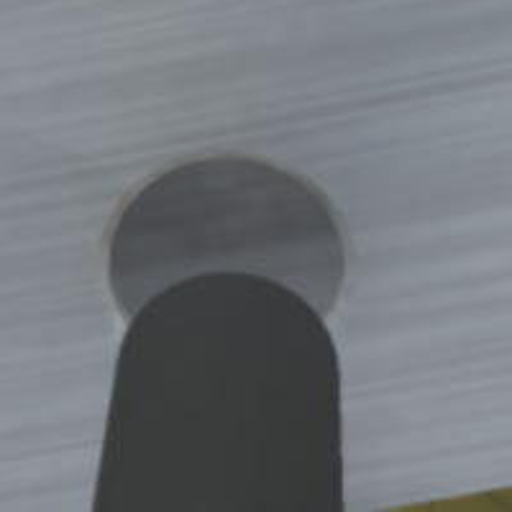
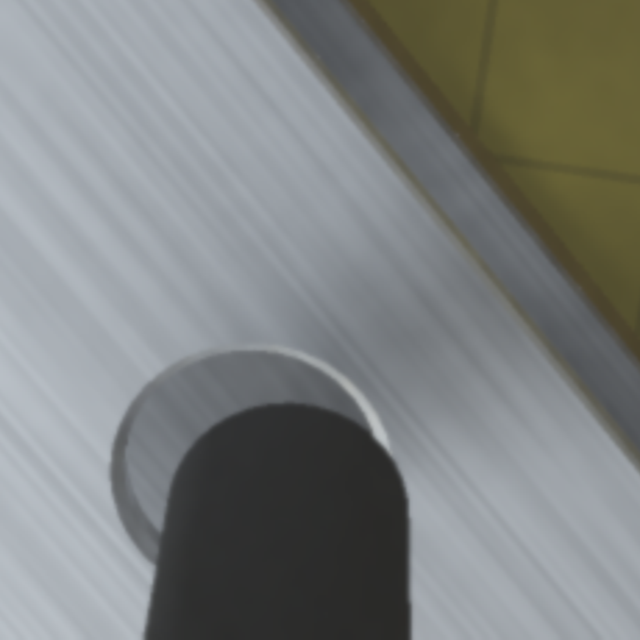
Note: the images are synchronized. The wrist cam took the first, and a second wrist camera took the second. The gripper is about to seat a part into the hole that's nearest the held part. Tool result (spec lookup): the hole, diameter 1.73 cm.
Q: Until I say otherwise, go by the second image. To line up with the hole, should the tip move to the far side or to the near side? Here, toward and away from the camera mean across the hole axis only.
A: Far side
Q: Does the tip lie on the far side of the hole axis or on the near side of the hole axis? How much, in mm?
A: 2.1 mm to the near side
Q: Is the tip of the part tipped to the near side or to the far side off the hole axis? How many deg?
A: 0.0°
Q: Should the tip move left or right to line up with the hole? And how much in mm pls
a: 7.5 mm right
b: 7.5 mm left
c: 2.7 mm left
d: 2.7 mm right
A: c
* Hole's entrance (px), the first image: [226, 273]
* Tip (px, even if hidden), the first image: [228, 362]
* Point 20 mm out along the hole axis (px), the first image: [216, 404]
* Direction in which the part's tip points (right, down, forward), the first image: [0.00, -0.24, 0.97]
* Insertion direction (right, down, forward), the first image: [0.00, -0.24, 0.97]
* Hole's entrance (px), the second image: [251, 474]
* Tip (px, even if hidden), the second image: [289, 500]
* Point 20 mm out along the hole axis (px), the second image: [234, 626]
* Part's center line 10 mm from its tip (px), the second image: [283, 576]
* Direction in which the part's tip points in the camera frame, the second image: [0.00, -0.24, 0.97]
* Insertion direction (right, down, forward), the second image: [0.00, -0.24, 0.97]
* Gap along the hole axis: 7.3 mm
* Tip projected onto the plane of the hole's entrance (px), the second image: [293, 449]
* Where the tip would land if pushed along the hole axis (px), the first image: [231, 316]
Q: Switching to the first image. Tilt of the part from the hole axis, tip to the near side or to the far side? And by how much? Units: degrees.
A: 0.0°
